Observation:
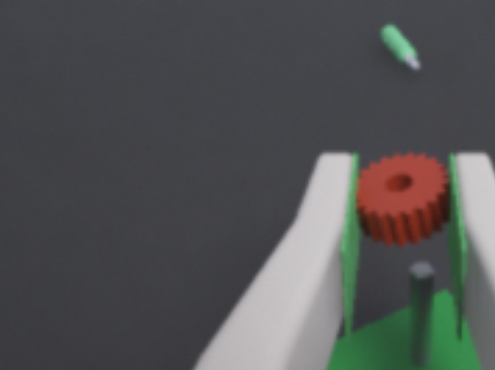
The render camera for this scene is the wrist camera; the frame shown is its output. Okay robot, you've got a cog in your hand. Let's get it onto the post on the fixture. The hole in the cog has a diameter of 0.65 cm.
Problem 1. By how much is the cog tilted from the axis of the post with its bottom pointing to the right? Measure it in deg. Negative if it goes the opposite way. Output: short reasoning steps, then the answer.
Bottom at (405, 212)
10 mm back along its center line: (397, 178)
If it were straight, that would be at (406, 175)
The difference has a component of 8.0 px to the left
At about 4.55 px/mm, that's 8.0 / 4.55 = 1.8 mm
Its top leans asin(1.8 / 10) = 10° that way, so its bottom points to the right
Final answer: 10
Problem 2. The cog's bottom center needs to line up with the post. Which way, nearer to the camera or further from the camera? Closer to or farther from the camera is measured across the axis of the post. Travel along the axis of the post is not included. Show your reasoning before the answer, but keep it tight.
Bottom at (405, 212), post at (422, 268)
Gap along the axis ≈ 12.0 mm
Pushed straight on, it lands at (405, 254)
Its miss has a component of 13.4 px further from the camera
Scale that way ≈ 2.78 px/mm
Offset = 13.4 / 2.78 = 4.8 mm
Final answer: Nearer
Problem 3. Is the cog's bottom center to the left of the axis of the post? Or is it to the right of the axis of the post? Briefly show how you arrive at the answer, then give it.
Bottom at (405, 212), post at (422, 268)
Gap along the axis ≈ 12.0 mm
Pushed straight on, it lands at (405, 254)
Its miss has a component of 16.5 px to the left
Scale that way ≈ 4.29 px/mm
Offset = 16.5 / 4.29 = 3.8 mm
Final answer: Left
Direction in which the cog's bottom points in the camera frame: [0.18, 0.82, 0.54]
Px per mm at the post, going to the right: 4.4
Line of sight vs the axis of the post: 50 degrees
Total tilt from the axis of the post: 12 degrees
